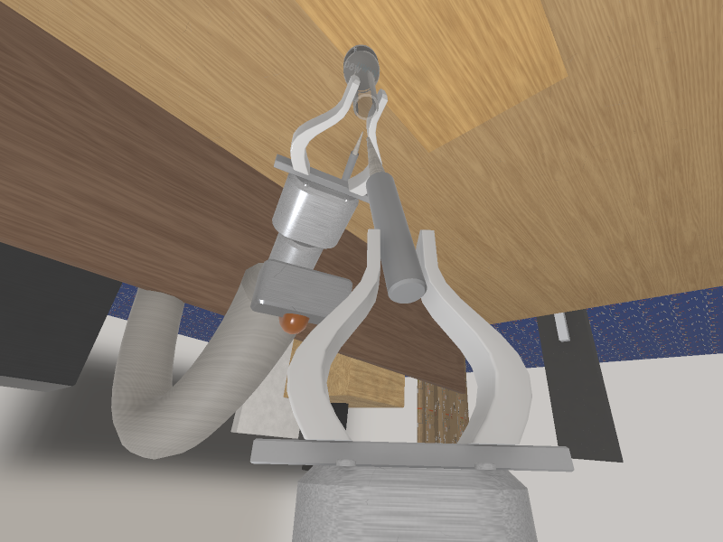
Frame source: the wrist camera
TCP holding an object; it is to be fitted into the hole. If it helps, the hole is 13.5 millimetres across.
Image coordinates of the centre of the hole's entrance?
(366, 107)
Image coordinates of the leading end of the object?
(368, 138)
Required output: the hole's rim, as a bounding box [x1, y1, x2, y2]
[355, 96, 376, 117]
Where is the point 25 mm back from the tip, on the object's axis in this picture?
(373, 160)
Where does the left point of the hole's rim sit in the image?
(355, 108)
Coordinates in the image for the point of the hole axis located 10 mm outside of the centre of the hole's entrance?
(366, 113)
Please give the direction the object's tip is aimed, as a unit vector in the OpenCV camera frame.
[-0.11, -0.74, 0.66]
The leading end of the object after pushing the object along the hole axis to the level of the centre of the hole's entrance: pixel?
(364, 109)
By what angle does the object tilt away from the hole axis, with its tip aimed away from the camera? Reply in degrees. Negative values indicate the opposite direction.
-1
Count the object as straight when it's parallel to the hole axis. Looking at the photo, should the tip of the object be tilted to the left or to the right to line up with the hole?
To the right.
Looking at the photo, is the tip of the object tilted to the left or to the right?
To the left.
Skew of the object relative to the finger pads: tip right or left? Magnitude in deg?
8° left
